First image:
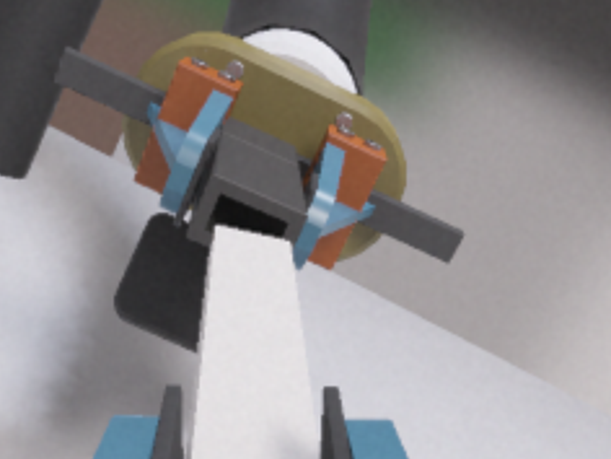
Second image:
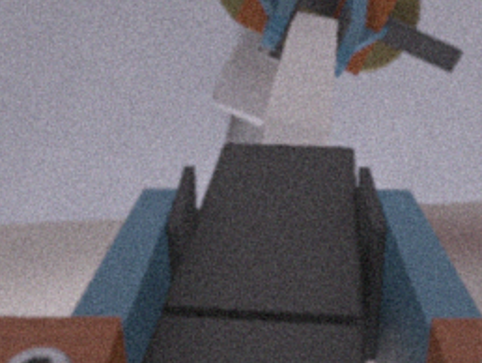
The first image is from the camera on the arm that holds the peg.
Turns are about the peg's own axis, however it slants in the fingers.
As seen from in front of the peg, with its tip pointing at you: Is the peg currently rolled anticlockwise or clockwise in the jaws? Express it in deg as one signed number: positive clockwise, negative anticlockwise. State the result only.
-12.1
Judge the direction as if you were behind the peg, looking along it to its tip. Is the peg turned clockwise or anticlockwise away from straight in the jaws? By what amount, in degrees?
Clockwise, 12.1°
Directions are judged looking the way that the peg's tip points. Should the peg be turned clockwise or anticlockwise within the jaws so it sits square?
Anticlockwise
